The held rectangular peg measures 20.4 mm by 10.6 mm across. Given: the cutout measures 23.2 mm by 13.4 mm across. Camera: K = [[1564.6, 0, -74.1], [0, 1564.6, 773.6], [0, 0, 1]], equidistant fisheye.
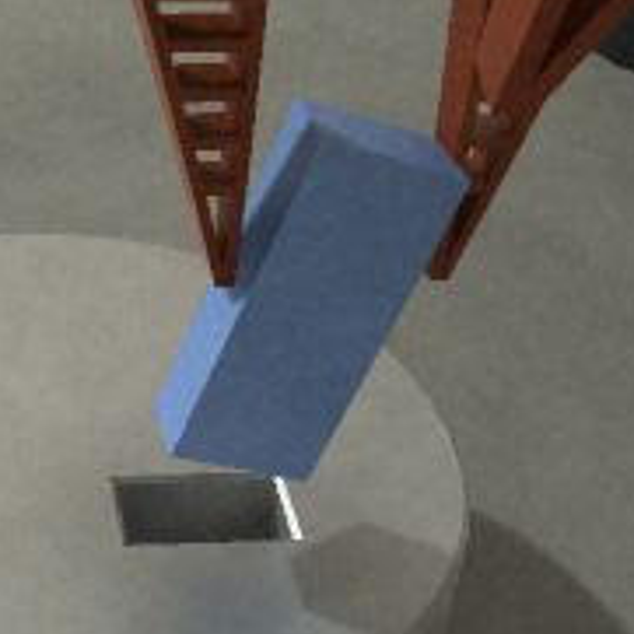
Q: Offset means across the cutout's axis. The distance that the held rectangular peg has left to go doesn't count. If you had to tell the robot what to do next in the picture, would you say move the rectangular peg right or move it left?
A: I'd say move it left.

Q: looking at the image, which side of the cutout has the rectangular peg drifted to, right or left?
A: right

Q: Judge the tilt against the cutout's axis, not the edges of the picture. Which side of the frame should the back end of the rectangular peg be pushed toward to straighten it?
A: Left

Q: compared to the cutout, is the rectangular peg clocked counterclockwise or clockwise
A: counterclockwise

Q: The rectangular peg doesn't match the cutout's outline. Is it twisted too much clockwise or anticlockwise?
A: anticlockwise
